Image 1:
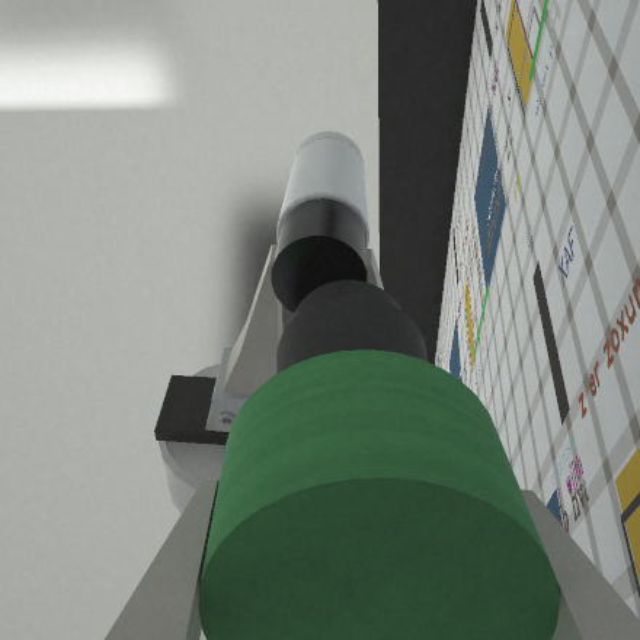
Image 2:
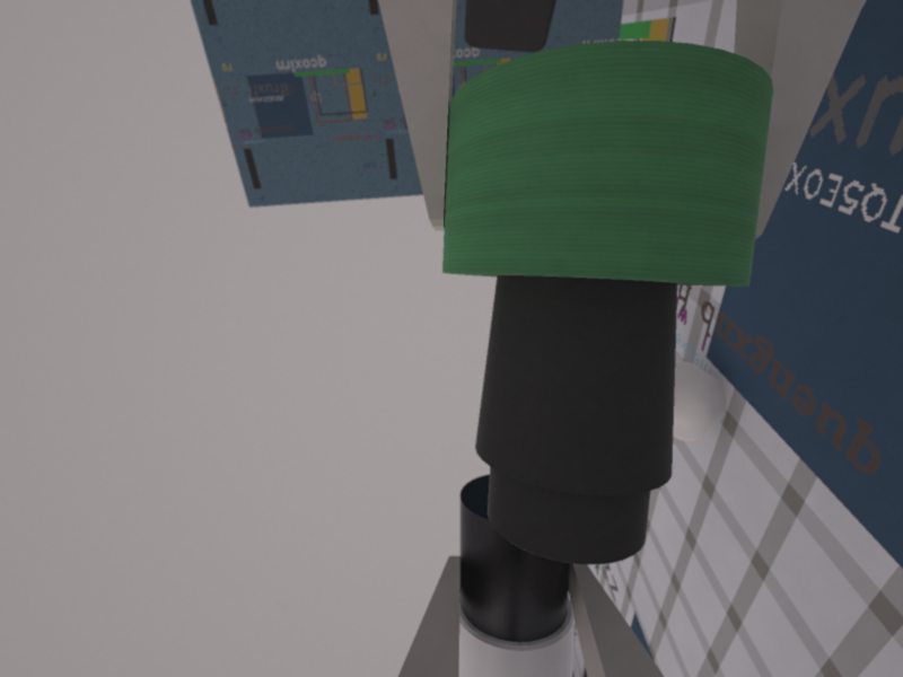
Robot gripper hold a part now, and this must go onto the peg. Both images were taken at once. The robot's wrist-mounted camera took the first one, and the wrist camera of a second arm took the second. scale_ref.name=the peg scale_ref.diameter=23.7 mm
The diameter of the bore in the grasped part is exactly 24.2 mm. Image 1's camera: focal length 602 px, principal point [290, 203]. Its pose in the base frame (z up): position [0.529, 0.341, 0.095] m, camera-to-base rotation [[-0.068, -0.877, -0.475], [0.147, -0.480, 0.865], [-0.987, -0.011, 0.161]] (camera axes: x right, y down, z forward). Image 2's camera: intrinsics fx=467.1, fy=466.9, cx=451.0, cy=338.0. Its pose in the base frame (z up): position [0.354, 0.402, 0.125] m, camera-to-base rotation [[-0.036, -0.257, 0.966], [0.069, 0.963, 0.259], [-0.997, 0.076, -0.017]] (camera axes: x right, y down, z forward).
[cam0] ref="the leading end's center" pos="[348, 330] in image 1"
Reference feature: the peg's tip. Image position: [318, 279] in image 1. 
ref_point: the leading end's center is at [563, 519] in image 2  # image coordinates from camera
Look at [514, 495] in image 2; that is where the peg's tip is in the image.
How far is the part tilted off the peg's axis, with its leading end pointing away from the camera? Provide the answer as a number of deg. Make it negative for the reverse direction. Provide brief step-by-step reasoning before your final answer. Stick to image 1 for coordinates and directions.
If it were straight, the part would be seen about 33° from end-on
It's seen about 33° from end-on
Its back end leans 33 - 33 = 0°
So: 0

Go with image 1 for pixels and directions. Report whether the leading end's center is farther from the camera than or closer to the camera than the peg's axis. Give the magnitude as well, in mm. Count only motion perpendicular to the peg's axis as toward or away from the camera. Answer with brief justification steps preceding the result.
Image 1: leading end at [348, 330], peg at [318, 279]
Image 2: leading end at [563, 519], peg at [514, 495]
Let g be the gap along the axis, d the offset away from image 1's camera, and s the offset to the right in image 1
s ≈ 7.6 mm
In image 1 it looks 11.9 mm out along the axis: 0.48 g + 0.87 d - 0.05 s = 11.9
In image 2 it looks -3.8 mm out along the axis: 0.9 g - 0.44 d + 0.05 s = -3.8
Solving: g = 1.8 mm, d = 13.1 mm
So: farther, 13.1 mm

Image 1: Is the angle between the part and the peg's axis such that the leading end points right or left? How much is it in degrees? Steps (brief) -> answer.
Leading end at [348, 330]
50 mm back along its center line: [363, 489]
If it were straight, that would be at [349, 492]
The difference has a component of 14.3 px right
At about 5.83 px/mm, that's 14.3 / 5.83 = 2.5 mm
Its back end leans asin(2.5 / 50) = 3° that way, so its leading end points left
So: left, 3 deg
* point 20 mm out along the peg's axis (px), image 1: [315, 324]
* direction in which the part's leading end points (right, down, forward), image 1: [0.03, -0.35, 0.93]
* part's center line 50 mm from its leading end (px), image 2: [585, 248]
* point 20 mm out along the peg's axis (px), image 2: [516, 405]
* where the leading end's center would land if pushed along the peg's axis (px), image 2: [563, 528]
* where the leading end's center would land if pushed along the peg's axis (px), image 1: [348, 326]

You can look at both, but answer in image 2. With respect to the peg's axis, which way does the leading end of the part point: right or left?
left

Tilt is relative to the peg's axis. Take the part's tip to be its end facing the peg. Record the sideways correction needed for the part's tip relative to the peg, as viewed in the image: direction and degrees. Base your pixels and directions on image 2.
Right, 3°
